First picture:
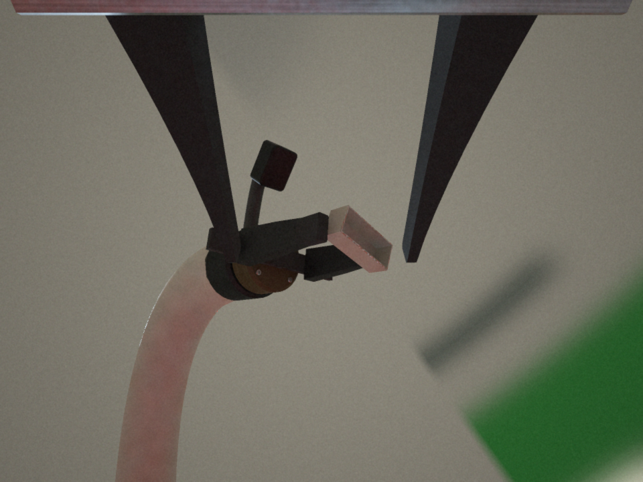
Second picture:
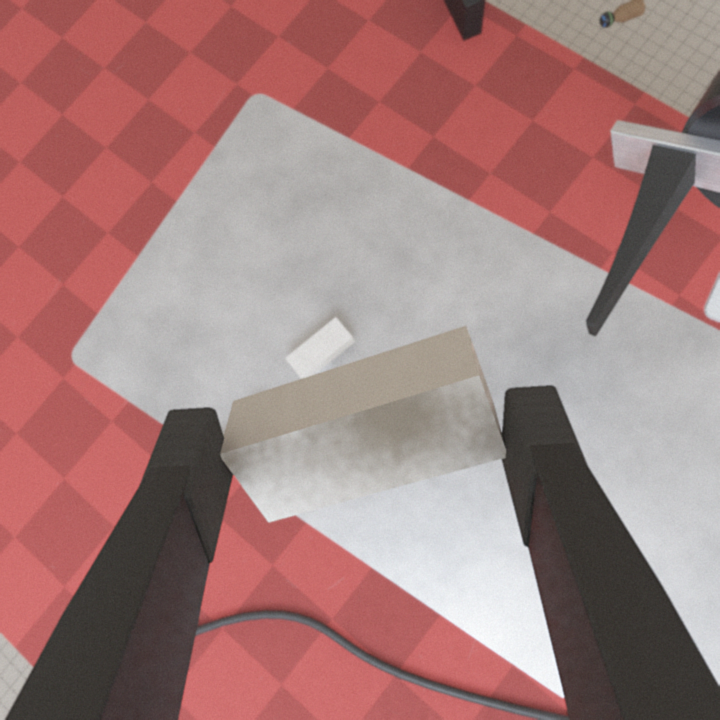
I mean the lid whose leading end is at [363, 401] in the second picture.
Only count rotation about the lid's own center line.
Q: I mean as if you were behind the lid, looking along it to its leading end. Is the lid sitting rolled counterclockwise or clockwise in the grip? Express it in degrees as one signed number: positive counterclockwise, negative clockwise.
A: +17
